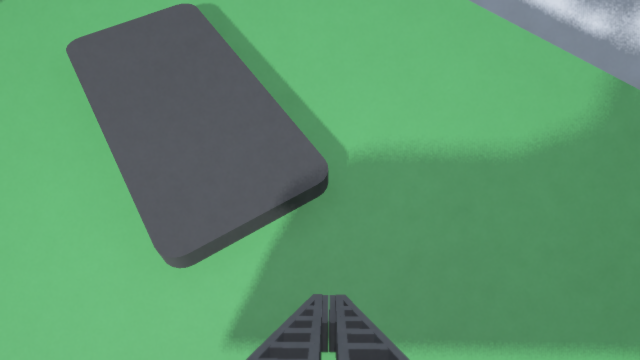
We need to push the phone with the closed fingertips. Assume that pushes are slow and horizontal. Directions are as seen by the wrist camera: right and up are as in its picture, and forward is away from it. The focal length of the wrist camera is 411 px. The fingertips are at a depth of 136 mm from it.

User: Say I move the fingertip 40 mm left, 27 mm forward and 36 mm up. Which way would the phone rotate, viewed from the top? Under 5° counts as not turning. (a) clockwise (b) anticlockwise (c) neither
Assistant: c
